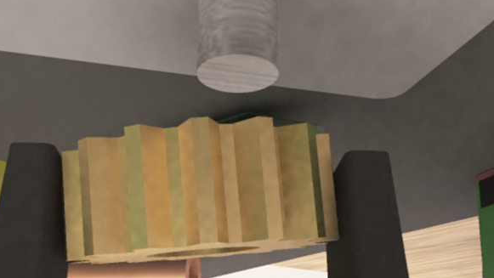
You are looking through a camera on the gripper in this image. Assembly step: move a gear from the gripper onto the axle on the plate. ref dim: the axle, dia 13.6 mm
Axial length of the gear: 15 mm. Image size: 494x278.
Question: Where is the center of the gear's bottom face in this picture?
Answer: (195, 153)
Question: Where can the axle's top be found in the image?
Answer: (237, 74)
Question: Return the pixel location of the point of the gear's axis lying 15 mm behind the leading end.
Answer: (203, 249)
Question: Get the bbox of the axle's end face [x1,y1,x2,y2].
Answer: [196, 54, 278, 92]
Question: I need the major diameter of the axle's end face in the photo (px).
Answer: 82 px
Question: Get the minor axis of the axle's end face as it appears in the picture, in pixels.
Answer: 38 px
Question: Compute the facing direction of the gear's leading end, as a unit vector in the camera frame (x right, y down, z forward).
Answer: [-0.08, -0.99, 0.11]
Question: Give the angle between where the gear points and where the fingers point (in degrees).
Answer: 13 degrees
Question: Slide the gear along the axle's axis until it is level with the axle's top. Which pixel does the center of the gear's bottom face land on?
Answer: (198, 65)
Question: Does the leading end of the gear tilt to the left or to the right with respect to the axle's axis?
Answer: left
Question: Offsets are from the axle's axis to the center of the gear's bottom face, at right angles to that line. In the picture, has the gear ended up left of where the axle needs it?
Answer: Yes
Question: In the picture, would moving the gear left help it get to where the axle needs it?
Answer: No
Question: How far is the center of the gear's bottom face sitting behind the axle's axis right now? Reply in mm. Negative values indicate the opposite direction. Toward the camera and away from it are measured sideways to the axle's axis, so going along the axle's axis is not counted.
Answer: -2.8
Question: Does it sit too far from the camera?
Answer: No.
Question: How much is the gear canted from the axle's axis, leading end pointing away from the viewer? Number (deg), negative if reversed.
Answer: -8
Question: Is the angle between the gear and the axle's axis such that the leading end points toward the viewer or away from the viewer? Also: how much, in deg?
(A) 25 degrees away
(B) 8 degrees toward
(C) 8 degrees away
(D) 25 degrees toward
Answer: B
